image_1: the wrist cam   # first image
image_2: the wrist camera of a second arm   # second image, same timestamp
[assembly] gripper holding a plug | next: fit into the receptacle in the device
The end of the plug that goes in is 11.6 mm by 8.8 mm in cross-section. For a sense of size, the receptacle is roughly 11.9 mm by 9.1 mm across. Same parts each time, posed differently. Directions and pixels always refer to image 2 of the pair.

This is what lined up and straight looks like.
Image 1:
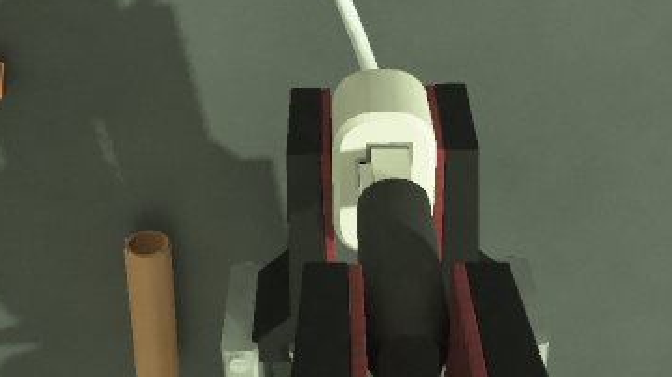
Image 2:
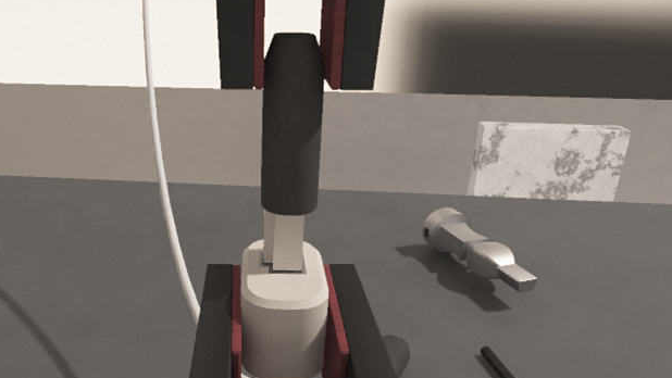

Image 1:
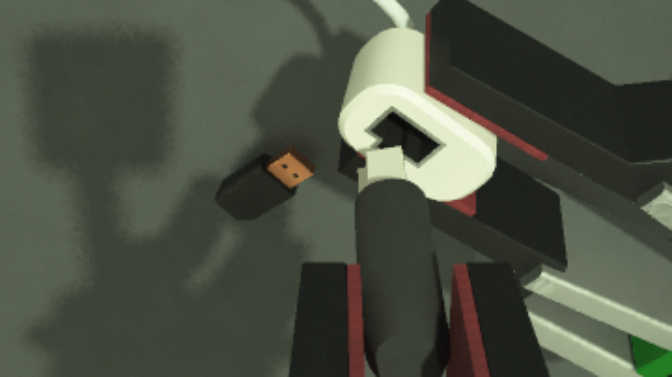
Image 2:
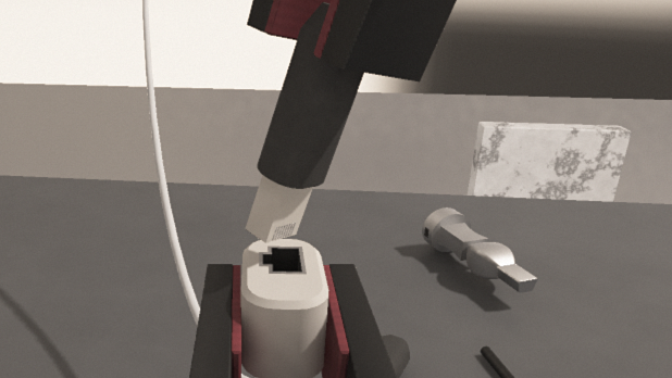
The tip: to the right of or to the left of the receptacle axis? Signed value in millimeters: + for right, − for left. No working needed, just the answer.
-3.9
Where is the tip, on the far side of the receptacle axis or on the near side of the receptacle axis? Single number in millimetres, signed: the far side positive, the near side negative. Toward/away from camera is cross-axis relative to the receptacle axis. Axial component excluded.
-0.5
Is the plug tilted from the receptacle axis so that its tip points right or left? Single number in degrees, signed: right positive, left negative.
-16
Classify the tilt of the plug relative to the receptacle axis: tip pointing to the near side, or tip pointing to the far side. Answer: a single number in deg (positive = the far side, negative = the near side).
0
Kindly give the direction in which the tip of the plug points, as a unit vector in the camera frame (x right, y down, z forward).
[-0.27, 0.89, 0.36]

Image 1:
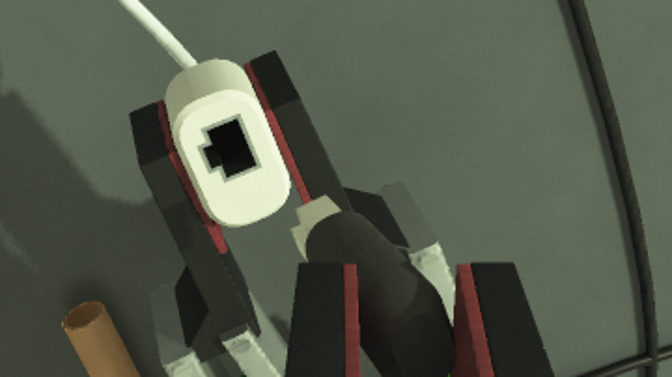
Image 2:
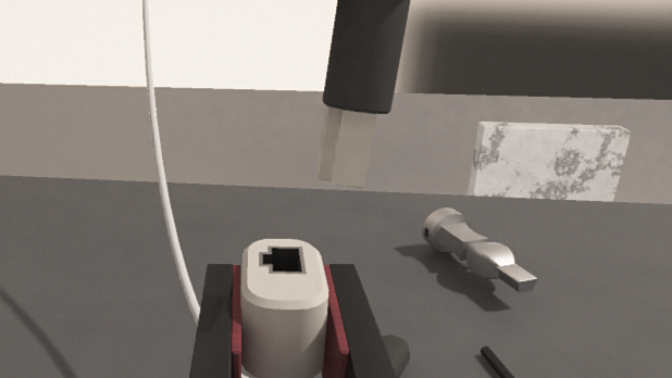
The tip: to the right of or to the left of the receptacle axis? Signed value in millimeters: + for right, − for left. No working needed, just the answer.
11.6
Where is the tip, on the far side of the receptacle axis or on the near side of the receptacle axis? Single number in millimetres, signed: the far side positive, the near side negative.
-9.5
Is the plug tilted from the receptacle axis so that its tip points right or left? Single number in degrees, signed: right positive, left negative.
-5
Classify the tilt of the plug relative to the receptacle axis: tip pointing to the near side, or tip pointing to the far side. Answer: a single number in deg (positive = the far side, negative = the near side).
-9
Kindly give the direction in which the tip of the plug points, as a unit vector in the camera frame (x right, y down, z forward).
[-0.12, 0.97, 0.23]
